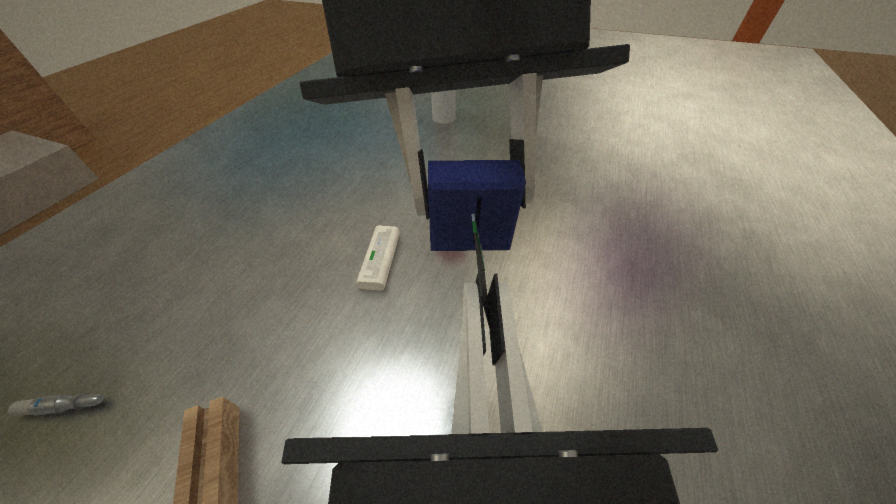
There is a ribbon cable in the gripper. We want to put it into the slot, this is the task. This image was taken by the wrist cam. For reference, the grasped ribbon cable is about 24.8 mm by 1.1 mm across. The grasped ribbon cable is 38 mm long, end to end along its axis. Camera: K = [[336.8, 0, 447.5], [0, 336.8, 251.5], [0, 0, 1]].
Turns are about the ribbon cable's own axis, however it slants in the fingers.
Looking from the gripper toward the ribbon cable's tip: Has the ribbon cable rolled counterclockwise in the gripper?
yes

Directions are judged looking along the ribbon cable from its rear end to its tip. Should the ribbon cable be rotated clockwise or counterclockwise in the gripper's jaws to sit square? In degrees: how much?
13.1 deg clockwise

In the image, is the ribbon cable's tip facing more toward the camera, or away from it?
away
